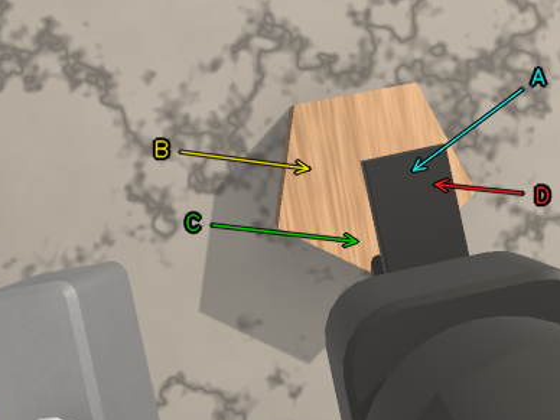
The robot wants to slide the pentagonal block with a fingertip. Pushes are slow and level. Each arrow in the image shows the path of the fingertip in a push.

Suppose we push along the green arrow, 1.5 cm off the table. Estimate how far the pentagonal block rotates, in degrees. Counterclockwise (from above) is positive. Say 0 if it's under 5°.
32

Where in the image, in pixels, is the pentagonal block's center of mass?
(366, 176)

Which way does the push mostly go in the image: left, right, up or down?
right
